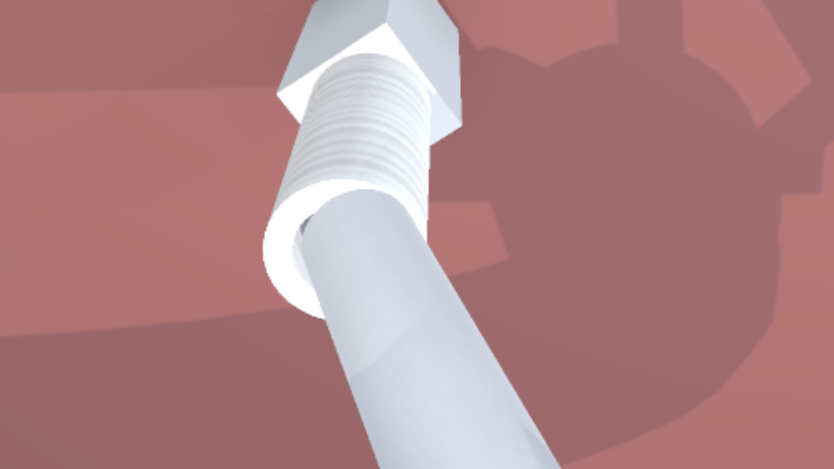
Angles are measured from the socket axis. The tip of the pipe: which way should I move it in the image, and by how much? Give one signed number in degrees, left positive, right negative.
-16°

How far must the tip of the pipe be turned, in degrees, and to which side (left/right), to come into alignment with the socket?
16 degrees, right

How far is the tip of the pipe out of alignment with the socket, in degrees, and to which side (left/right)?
16 degrees, left

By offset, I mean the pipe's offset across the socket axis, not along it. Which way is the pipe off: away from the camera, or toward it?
toward

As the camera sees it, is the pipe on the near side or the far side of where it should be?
the near side

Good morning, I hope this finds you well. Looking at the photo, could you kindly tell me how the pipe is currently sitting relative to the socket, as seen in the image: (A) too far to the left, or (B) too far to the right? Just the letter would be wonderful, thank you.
B

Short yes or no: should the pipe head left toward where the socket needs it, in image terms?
Yes

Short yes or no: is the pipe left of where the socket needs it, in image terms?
No
